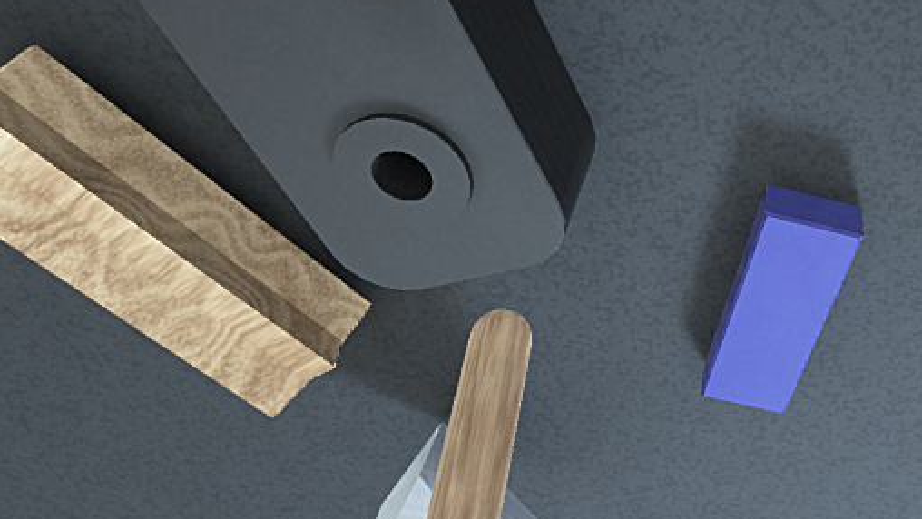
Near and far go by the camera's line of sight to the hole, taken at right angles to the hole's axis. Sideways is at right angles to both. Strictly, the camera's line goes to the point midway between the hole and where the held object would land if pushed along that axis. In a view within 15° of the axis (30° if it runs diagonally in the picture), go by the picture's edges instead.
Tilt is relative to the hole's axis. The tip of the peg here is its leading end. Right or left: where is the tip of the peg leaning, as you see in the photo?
left
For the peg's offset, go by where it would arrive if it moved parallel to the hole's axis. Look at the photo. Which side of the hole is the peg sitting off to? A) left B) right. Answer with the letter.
B
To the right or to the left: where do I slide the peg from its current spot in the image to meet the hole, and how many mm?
To the left, 23 mm
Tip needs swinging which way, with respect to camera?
Away from the camera.
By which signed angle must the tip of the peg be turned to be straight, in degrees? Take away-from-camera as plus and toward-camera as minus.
+5°
